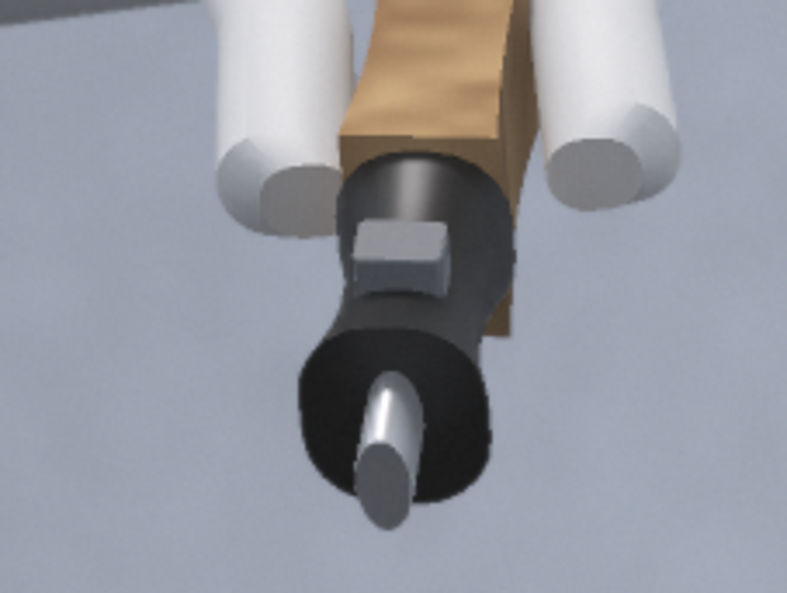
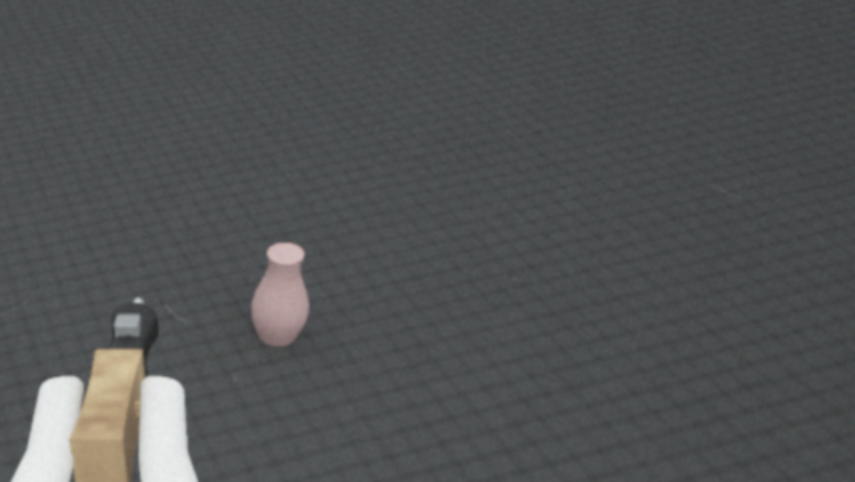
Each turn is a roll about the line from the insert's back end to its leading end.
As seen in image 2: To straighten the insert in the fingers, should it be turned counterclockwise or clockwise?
clockwise
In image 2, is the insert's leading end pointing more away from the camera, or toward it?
away
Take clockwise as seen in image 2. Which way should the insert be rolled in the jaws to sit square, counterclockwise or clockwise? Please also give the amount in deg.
clockwise, 4.5°
